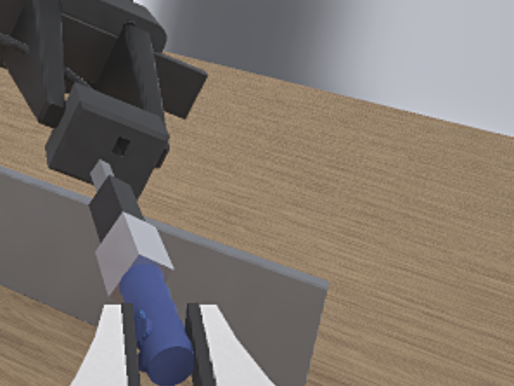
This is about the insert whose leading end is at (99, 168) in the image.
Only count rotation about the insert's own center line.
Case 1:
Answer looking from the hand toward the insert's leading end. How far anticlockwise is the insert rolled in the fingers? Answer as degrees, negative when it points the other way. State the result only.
-32.0
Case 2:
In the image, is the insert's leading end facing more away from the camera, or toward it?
Away
